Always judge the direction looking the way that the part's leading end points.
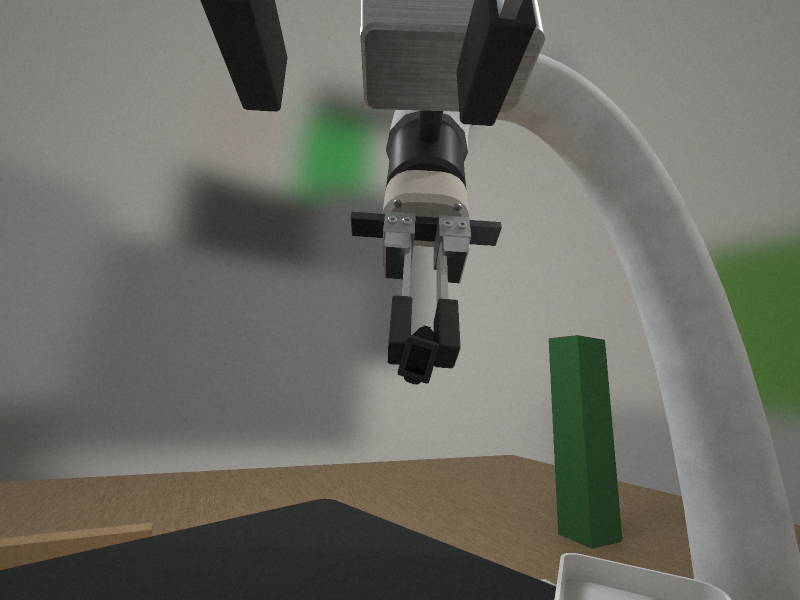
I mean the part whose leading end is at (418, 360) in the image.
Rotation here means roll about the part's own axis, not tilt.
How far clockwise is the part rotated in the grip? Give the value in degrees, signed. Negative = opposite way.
-12
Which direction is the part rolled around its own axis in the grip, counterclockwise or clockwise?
counterclockwise
